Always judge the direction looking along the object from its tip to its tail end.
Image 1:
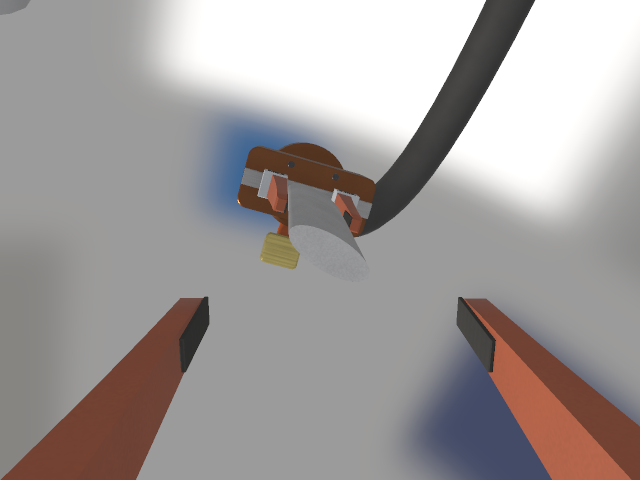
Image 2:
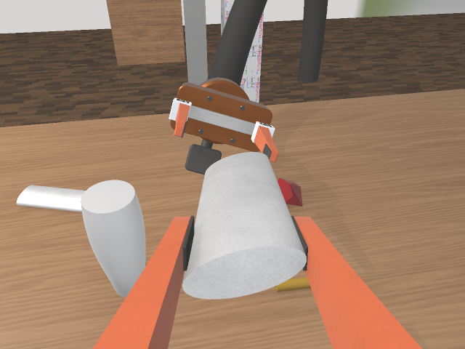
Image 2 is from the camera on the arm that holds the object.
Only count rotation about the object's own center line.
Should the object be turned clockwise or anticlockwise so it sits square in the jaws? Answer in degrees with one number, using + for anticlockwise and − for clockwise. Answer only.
17
